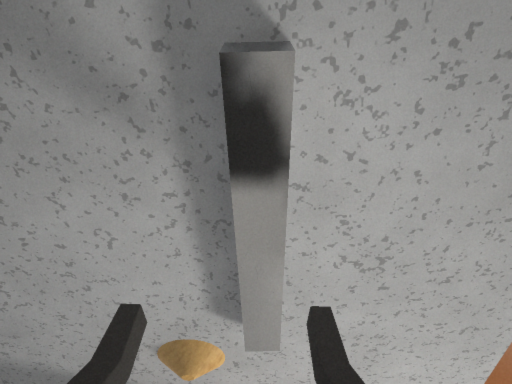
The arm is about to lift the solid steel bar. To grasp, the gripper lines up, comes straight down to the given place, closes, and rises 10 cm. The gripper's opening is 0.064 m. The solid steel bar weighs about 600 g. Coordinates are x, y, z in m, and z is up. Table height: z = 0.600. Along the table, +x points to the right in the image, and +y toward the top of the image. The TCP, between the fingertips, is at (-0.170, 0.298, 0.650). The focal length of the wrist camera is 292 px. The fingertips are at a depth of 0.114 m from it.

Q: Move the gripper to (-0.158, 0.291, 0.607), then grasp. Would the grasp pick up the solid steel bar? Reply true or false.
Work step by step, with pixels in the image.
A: Open fingertips: (196, 245) and (317, 247)
Their height above the table: 0.007 m
Way in: clear.
The fingers overlap it by 0.011 m from their tips.
Width at the pads: 0.023 m
Once gripped, the pads press on it head-on.
Weight: about 600 g
Center of mass: (260, 244), 0.004 m horizontally from the middle of where it's gripped
The pads can hold that.
Answer: true

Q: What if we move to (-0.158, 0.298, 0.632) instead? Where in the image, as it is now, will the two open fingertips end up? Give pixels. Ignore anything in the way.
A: (183, 275) and (328, 276)

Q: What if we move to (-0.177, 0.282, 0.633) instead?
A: (146, 298) and (282, 300)

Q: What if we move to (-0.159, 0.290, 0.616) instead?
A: (190, 260) and (318, 261)
